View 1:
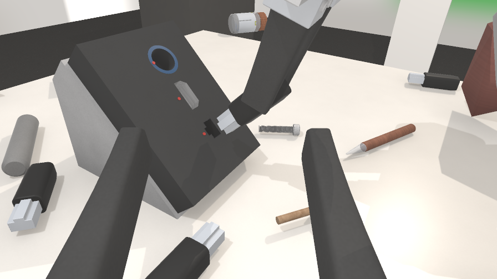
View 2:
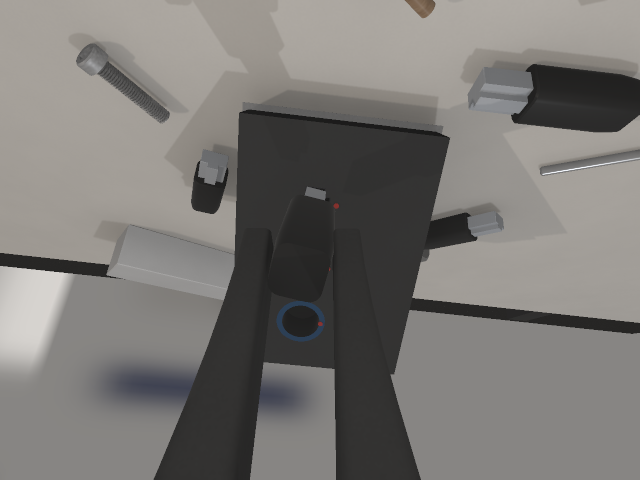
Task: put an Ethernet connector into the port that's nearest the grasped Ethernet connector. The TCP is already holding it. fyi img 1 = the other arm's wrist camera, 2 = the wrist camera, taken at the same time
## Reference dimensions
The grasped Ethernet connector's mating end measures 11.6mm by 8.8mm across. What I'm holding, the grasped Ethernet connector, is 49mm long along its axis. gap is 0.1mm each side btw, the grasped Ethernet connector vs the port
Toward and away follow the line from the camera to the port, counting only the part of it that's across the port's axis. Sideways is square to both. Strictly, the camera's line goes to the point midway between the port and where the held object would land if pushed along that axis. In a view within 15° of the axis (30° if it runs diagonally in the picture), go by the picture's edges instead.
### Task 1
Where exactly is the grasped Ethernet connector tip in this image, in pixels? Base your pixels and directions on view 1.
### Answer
(224, 124)
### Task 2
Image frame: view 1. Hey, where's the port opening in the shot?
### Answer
(212, 128)
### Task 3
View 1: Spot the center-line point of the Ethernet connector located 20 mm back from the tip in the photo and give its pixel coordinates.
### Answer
(245, 109)
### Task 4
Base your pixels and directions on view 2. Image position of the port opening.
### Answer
(313, 203)
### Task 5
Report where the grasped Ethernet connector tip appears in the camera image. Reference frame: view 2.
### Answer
(312, 204)
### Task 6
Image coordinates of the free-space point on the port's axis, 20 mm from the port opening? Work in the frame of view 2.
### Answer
(312, 221)
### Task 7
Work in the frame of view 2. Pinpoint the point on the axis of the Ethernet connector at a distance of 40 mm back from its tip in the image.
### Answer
(302, 256)
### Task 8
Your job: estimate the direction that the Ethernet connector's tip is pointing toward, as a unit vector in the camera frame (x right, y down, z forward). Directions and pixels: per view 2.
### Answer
[0.04, -0.40, 0.92]
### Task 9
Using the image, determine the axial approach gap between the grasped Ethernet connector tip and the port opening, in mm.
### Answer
10.5 mm
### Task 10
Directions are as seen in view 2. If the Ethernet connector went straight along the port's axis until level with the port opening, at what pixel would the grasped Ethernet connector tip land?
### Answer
(313, 196)
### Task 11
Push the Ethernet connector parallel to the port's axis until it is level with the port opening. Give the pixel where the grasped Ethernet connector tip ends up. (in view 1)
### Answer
(215, 131)
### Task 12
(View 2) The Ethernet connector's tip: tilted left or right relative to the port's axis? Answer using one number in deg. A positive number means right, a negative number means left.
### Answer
2.1
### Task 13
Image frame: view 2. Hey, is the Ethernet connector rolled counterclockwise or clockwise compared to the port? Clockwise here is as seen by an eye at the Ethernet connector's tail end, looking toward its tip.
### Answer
clockwise
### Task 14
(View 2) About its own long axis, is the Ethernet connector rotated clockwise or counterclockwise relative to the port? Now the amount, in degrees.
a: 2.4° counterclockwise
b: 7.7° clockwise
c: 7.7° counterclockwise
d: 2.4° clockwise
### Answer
b
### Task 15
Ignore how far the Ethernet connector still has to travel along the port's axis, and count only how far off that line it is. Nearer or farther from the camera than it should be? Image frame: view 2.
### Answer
nearer
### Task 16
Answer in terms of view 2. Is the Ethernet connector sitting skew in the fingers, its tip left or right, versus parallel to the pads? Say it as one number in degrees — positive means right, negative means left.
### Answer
2.1
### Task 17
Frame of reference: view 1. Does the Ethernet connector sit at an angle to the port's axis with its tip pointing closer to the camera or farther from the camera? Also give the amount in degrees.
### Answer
closer, 2.0°
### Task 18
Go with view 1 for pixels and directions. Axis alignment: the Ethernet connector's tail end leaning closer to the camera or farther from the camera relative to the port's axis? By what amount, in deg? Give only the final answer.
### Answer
farther, 2.0°
